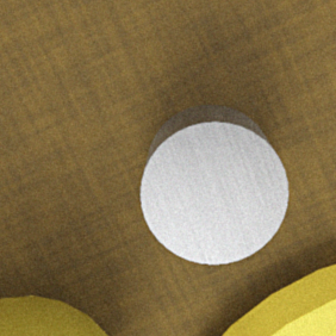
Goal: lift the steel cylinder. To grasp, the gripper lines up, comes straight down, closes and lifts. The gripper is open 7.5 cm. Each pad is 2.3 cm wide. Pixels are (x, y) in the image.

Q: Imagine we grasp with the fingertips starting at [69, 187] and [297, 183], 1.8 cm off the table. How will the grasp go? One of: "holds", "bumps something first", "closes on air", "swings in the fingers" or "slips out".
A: holds
